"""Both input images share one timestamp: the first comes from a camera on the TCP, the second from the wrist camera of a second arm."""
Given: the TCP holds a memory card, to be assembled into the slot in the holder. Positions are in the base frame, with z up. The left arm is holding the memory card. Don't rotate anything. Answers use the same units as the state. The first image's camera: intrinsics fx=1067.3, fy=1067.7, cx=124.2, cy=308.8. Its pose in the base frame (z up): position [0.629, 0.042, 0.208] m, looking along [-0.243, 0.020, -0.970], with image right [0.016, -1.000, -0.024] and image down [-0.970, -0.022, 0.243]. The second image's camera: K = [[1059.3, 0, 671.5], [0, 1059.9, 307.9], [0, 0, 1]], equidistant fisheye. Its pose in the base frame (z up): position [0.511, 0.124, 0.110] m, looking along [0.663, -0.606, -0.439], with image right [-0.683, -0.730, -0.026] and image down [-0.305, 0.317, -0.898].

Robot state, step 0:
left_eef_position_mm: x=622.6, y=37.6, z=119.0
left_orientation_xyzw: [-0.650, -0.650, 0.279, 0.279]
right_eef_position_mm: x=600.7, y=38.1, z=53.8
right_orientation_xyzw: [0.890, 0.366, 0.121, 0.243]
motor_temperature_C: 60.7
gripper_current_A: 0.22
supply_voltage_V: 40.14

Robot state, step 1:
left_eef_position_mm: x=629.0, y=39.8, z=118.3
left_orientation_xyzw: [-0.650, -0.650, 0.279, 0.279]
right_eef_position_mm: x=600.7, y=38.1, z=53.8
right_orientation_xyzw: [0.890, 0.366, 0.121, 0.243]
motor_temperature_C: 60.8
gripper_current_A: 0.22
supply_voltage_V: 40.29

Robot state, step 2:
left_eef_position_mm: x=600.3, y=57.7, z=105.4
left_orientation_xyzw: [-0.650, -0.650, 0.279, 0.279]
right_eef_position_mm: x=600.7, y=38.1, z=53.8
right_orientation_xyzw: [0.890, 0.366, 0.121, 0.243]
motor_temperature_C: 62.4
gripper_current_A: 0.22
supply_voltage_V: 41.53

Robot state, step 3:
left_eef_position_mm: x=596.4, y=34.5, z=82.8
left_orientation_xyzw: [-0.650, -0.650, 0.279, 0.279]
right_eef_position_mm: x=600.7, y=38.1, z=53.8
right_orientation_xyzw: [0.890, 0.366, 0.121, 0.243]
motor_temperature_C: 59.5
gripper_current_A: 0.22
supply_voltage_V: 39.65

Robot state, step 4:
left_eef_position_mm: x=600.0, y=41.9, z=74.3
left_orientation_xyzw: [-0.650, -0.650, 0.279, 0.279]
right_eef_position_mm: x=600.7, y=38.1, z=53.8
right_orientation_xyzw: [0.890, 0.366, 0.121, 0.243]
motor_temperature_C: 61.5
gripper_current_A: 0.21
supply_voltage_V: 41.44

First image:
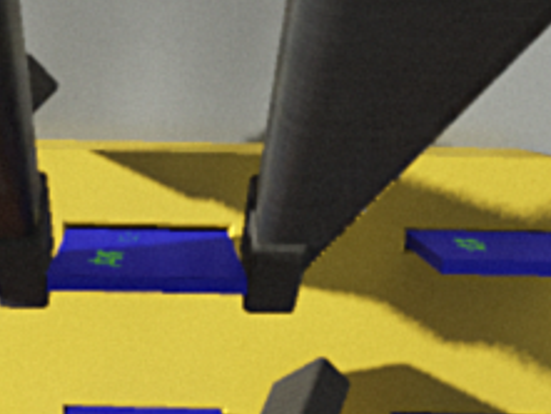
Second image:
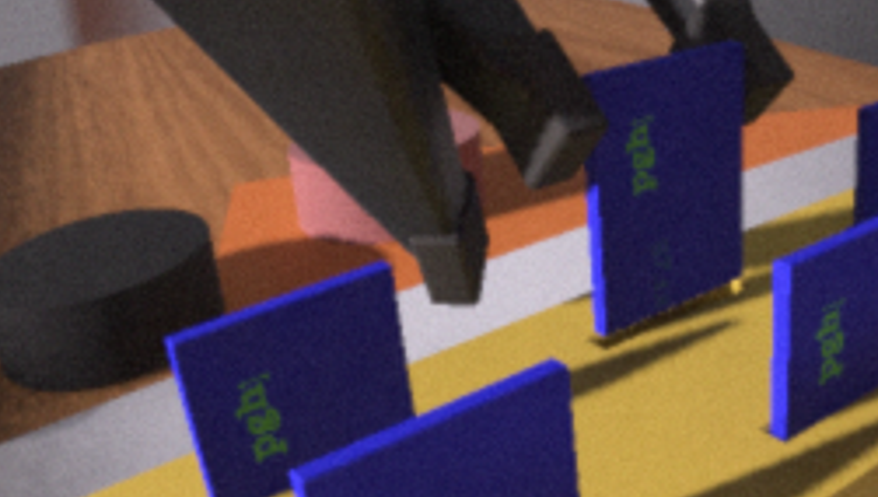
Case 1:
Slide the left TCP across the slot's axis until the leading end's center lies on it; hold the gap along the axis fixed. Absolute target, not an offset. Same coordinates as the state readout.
x=600.2, y=41.8, z=74.3
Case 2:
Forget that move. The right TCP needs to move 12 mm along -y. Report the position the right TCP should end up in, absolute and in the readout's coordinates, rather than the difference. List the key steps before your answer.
Now at x=600.7, y=38.1, z=53.8
Move by x=0.0, y=-12.0, z=0.0
x: 600.7 + 0.0 = 600.7
y: 38.1 - 12.0 = 26.1
z: 53.8 + 0.0 = 53.8
So: x=600.7, y=26.1, z=53.8
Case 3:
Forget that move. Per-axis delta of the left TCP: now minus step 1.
x=-29.0, y=2.1, z=-44.0
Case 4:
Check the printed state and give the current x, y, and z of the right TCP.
x=600.7, y=38.1, z=53.8
